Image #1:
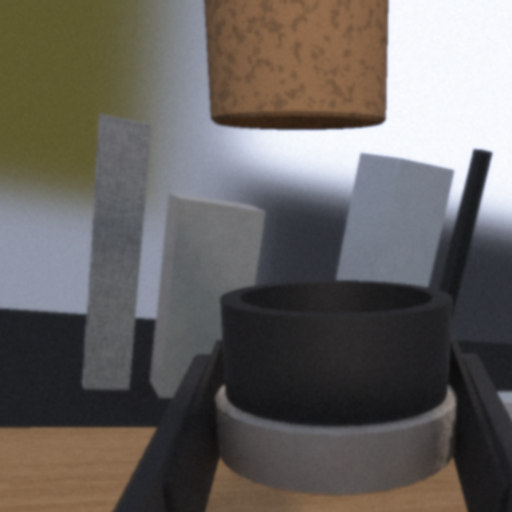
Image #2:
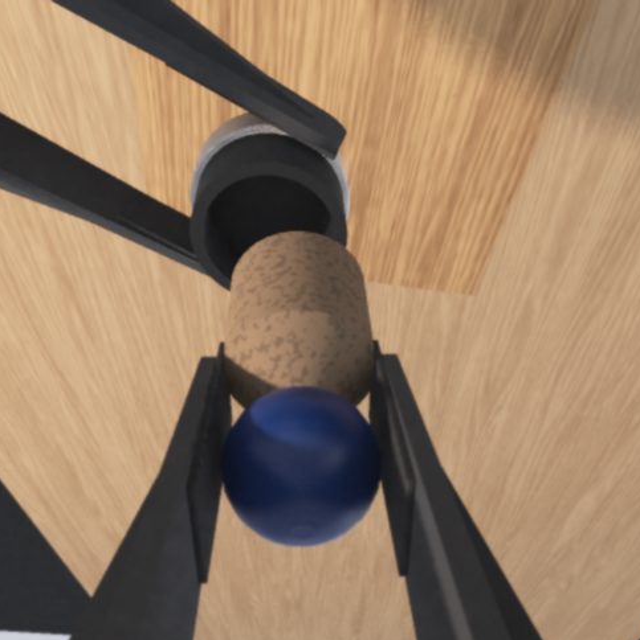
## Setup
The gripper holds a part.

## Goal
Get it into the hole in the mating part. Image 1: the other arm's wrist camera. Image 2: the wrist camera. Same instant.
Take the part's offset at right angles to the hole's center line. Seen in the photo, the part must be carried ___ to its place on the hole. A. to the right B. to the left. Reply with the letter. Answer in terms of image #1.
A
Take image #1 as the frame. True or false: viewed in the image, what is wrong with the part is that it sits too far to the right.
False
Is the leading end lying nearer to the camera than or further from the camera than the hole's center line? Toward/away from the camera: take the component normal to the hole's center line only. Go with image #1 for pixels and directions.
Further
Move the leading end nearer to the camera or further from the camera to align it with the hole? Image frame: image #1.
Nearer
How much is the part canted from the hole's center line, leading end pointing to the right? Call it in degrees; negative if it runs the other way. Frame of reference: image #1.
0
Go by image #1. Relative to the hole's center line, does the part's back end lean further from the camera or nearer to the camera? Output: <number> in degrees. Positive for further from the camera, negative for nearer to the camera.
0
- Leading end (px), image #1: (299, 124)
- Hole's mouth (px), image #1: (336, 295)
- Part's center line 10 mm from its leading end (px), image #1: (298, 45)
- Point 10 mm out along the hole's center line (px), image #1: (336, 225)
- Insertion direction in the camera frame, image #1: [0.00, 0.95, 0.31]
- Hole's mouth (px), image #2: (269, 237)
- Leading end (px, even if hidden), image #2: (298, 289)
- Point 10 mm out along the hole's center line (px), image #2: (268, 262)
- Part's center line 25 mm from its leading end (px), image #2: (300, 378)
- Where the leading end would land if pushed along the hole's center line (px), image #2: (297, 225)
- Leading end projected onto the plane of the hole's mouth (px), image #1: (302, 291)
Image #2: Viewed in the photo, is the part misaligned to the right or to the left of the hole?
Right
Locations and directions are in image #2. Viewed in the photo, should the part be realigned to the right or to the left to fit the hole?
Left
